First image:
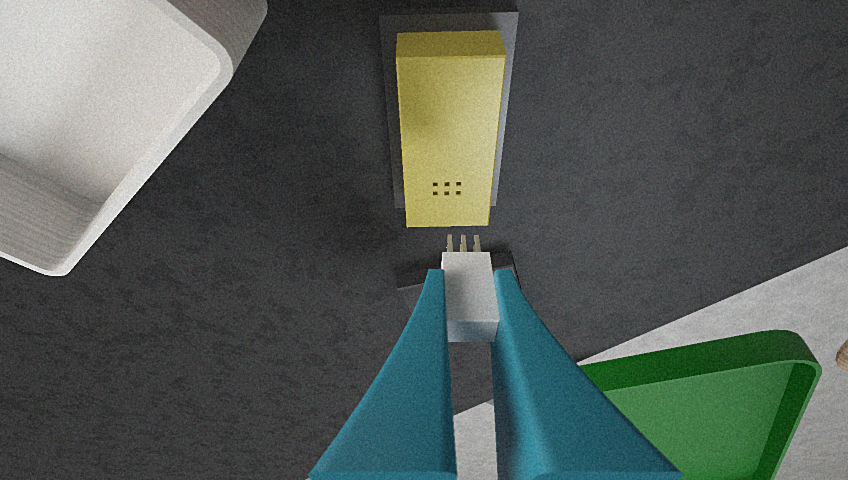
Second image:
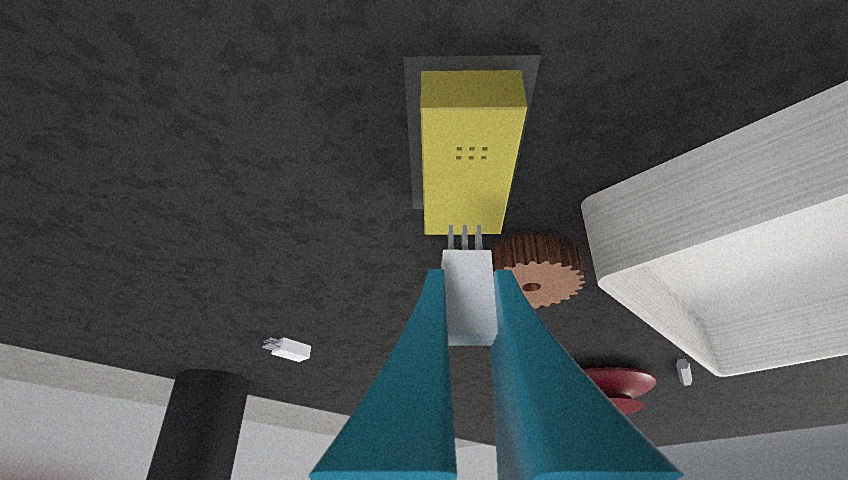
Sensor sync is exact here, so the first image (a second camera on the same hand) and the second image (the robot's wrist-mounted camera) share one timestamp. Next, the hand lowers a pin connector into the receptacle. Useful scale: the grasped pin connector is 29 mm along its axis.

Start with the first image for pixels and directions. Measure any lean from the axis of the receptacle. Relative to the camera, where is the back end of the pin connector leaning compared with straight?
Toward the camera
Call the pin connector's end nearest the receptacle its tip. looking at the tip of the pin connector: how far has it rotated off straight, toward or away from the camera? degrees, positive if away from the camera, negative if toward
+3°
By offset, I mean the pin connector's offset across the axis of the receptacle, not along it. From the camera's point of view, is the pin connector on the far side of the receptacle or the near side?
The near side
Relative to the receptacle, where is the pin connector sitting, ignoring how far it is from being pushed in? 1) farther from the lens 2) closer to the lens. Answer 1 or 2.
2
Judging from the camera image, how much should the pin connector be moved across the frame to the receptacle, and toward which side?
3.1 mm toward the left
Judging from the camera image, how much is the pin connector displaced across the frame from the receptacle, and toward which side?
3.1 mm toward the right
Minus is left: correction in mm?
-3.1 mm
